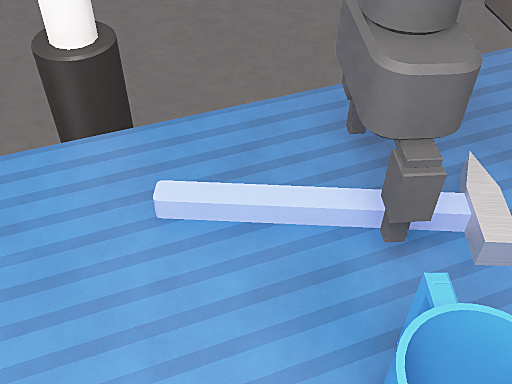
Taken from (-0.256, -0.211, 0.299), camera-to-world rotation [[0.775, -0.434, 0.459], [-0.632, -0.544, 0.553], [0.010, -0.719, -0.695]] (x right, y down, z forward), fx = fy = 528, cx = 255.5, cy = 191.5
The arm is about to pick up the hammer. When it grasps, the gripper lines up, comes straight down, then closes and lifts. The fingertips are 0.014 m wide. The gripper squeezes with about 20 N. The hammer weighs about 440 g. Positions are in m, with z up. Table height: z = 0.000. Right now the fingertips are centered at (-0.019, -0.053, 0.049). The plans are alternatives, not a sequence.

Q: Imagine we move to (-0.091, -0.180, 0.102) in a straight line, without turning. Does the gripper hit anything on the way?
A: Yes

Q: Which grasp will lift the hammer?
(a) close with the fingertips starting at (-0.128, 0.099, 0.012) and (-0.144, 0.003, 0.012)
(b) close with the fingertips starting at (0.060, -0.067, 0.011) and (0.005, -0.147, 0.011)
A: (b)

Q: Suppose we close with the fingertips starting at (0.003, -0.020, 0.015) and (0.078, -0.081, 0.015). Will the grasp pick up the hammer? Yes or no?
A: No

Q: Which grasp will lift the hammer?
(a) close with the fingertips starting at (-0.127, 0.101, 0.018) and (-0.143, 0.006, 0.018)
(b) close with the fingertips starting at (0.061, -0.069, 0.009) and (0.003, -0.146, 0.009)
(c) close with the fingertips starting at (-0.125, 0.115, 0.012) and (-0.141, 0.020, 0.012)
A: (b)
